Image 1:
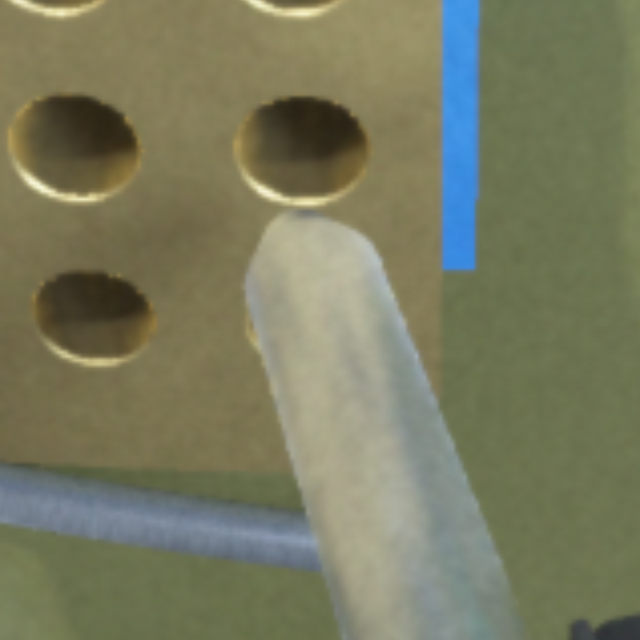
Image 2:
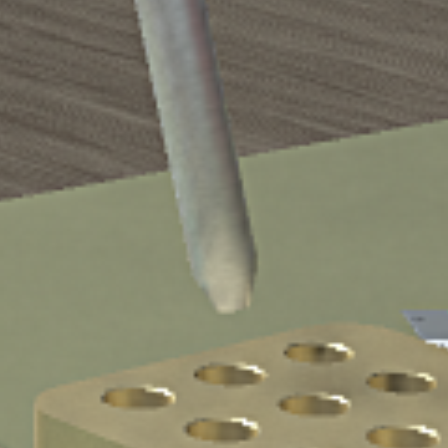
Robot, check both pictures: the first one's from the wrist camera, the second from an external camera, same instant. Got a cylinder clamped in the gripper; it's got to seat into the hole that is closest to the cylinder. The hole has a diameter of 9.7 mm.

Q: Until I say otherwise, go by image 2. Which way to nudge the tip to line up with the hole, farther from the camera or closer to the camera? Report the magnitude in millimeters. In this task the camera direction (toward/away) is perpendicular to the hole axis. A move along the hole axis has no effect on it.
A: Closer, 0.6 mm

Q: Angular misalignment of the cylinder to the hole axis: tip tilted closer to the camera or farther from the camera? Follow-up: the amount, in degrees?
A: Closer, 7 degrees

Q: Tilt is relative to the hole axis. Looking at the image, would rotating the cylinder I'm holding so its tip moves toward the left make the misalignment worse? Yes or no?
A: No

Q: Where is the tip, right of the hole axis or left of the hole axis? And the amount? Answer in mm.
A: Right, 0.3 mm

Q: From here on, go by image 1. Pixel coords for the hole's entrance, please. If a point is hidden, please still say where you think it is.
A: (302, 151)

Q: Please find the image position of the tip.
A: (298, 236)

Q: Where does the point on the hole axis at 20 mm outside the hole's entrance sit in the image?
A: (285, 323)

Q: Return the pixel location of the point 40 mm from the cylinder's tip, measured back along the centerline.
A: (428, 616)

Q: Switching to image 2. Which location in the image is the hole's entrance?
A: (230, 374)

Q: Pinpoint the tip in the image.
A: (233, 308)

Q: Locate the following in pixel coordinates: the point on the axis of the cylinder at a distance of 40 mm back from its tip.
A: (175, 25)

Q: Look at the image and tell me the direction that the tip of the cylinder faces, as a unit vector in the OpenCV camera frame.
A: [0.16, 0.94, 0.28]

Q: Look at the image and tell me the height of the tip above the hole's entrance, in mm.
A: 9.7 mm

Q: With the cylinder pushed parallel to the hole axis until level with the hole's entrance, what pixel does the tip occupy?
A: (232, 373)

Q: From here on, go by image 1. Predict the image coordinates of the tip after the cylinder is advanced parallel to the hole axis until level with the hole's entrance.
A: (305, 157)

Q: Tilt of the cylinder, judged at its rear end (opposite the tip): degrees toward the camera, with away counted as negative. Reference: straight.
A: 6°
